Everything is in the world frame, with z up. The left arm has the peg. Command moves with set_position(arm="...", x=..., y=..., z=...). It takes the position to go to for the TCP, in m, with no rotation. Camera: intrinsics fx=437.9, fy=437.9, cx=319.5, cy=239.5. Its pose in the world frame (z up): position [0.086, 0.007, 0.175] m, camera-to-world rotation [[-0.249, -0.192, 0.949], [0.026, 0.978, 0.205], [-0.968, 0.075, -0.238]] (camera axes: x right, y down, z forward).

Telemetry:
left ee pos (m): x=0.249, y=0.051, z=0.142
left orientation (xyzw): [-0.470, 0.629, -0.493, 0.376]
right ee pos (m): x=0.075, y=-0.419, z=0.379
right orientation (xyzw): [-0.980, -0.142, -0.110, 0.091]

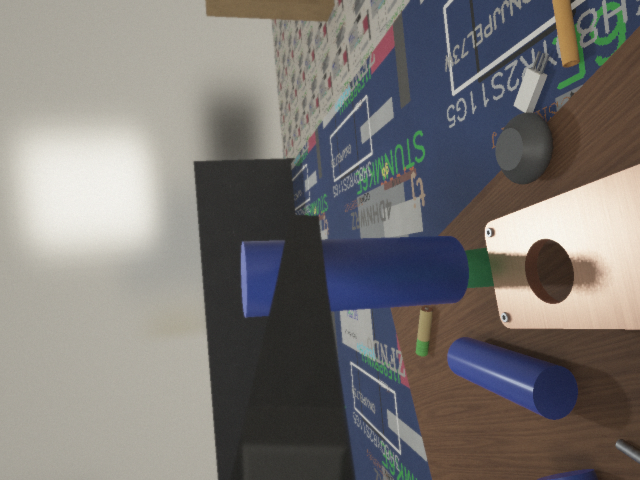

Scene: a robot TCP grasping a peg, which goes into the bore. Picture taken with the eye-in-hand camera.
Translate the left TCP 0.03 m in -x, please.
set_position(arm="left", x=0.219, y=0.051, z=0.142)
